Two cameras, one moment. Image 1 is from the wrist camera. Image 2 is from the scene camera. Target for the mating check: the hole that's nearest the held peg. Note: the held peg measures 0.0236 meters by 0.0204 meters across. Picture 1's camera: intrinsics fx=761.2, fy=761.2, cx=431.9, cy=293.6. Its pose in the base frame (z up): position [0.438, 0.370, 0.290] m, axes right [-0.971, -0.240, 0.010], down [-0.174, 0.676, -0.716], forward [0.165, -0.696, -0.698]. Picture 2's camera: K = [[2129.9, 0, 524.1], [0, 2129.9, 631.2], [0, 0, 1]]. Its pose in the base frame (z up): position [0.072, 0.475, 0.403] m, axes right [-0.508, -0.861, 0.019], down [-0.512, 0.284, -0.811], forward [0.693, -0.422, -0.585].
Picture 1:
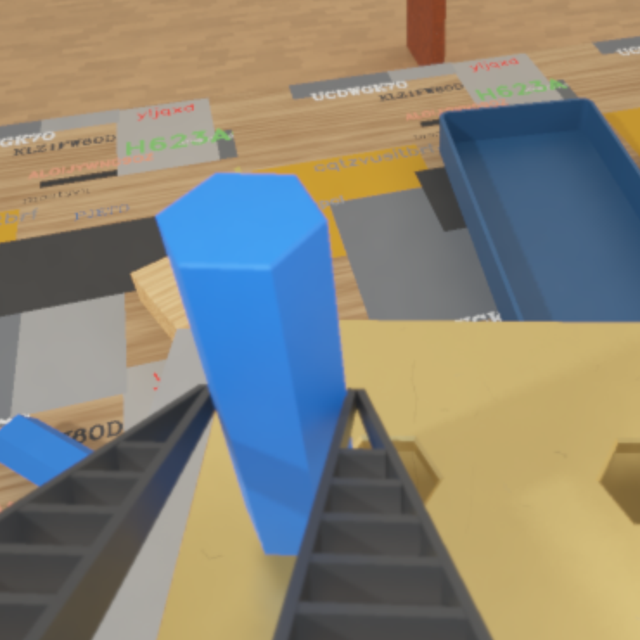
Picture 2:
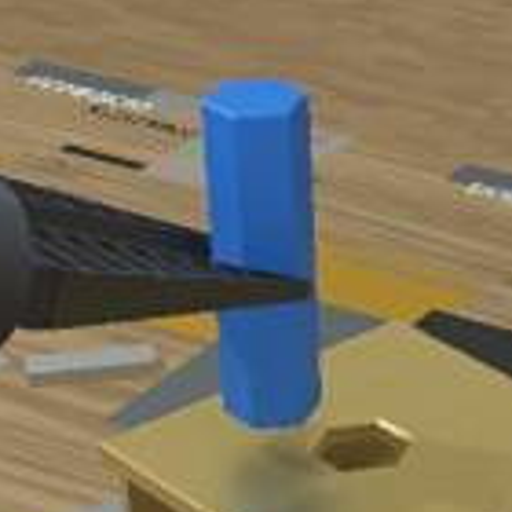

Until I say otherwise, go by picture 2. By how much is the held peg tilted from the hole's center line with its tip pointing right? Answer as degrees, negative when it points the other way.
0
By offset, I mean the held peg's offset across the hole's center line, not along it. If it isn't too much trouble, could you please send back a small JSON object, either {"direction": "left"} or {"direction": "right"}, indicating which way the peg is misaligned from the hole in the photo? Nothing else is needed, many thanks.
{"direction": "left"}
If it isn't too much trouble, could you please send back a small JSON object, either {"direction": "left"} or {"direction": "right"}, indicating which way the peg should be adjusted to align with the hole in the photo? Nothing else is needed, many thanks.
{"direction": "right"}
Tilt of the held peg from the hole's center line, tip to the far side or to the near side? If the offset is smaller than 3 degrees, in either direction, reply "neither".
neither
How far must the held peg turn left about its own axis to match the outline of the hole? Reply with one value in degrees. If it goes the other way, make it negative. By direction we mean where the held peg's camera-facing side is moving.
-1
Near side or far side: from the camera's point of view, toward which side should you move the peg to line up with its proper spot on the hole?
Near side
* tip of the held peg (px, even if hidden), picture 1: (302, 509)
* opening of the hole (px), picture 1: (386, 477)
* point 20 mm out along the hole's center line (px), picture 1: (382, 424)
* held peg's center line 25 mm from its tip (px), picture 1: (288, 439)
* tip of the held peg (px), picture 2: (272, 407)
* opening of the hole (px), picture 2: (360, 444)
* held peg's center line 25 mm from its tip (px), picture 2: (267, 313)
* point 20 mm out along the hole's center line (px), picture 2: (358, 370)
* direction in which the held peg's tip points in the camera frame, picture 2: [-0.02, 0.81, 0.59]
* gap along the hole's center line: 8.3 mm
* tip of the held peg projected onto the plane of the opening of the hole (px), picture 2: (274, 437)
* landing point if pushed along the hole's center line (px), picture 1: (307, 529)
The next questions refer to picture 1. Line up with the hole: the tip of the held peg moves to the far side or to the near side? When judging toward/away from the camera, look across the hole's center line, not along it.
far side
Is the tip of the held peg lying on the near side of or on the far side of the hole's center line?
near side
